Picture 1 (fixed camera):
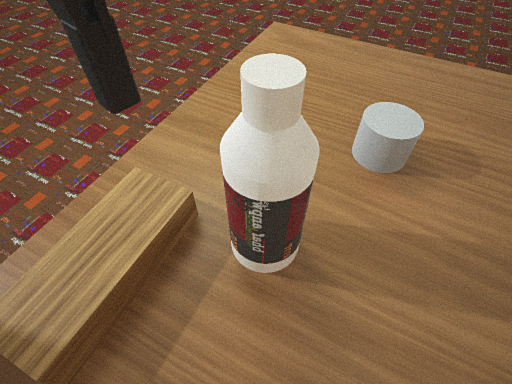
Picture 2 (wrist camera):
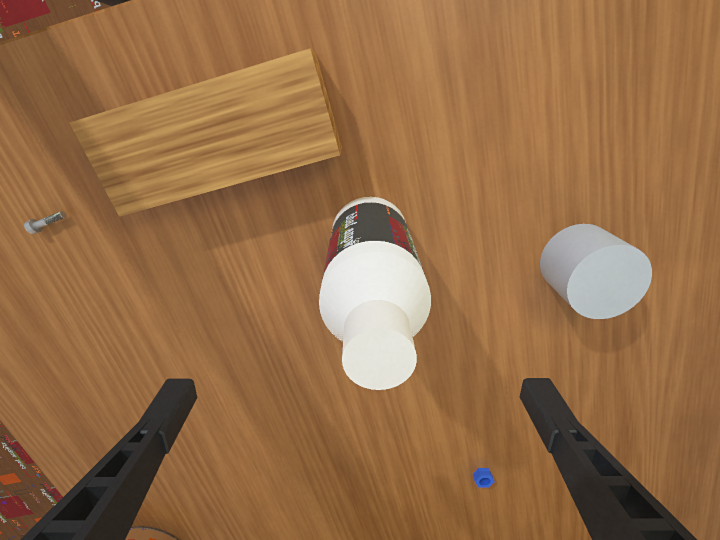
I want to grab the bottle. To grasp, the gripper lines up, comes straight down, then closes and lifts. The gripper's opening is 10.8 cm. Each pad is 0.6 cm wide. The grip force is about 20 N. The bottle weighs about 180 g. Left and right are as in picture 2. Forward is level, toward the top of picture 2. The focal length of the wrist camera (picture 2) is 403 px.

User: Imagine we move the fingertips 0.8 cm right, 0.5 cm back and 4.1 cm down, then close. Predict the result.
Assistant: It's held firmly, and lifts cleanly.

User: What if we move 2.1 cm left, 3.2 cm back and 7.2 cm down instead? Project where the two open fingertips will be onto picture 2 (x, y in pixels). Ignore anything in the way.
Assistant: (217, 344) and (421, 344)

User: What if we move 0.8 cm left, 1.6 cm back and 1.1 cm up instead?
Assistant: (165, 449) and (498, 448)

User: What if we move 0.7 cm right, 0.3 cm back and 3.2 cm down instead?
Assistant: (244, 341) and (508, 341)

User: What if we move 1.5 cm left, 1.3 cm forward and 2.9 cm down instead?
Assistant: (179, 309) and (459, 308)
